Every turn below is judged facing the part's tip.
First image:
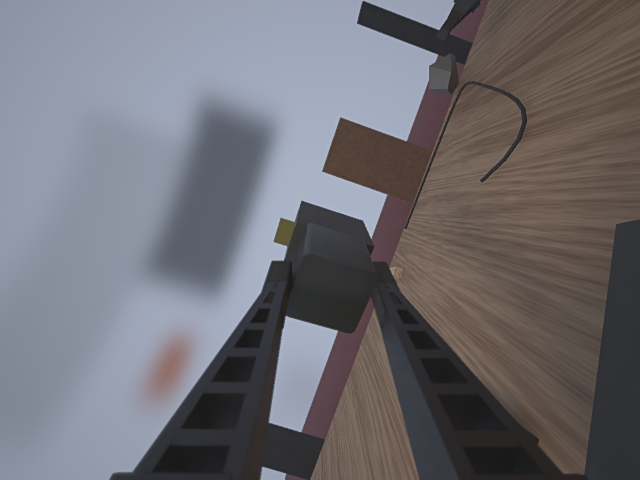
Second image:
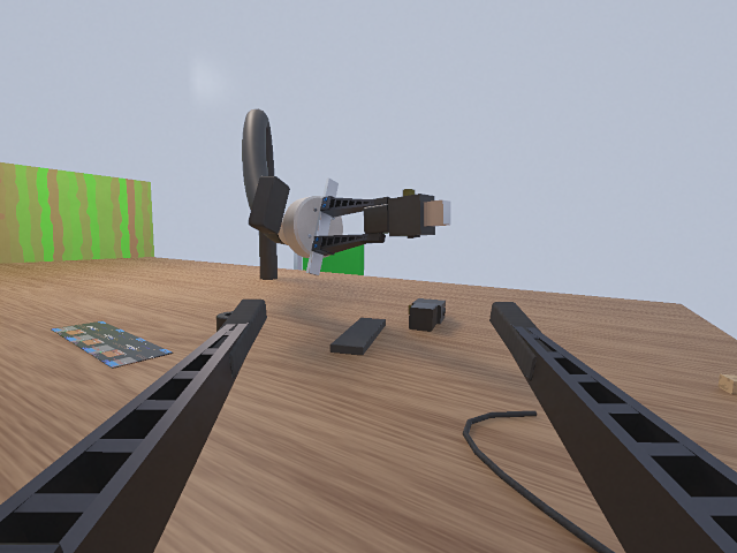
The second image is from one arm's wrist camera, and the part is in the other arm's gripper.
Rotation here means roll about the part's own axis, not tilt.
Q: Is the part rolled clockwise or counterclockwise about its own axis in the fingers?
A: Counterclockwise
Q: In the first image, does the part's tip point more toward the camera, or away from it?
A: Away
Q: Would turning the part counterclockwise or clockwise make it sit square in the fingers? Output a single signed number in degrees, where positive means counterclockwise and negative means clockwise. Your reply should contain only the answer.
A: -18
